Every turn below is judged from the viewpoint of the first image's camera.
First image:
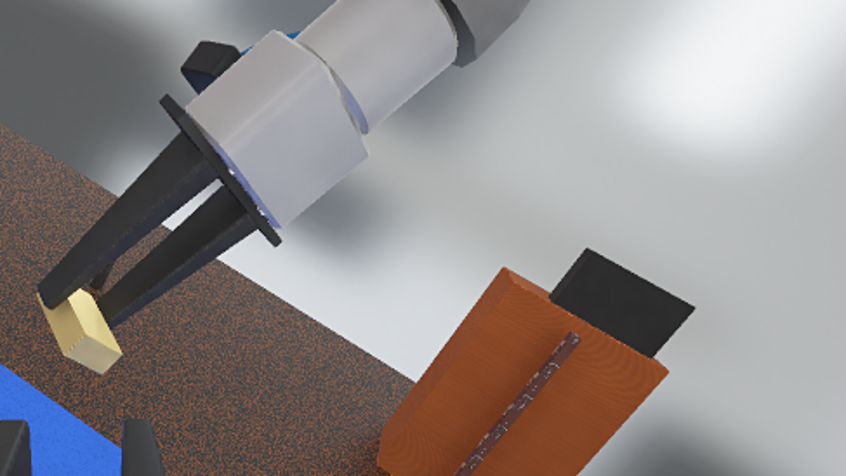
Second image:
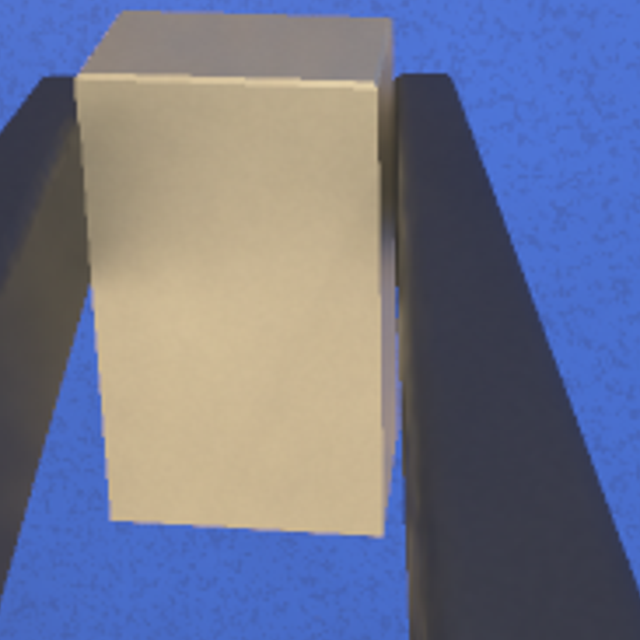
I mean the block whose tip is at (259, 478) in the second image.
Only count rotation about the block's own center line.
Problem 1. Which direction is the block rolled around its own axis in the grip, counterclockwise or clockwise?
counterclockwise
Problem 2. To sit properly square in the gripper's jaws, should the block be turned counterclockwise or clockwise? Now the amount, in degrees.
6 deg clockwise
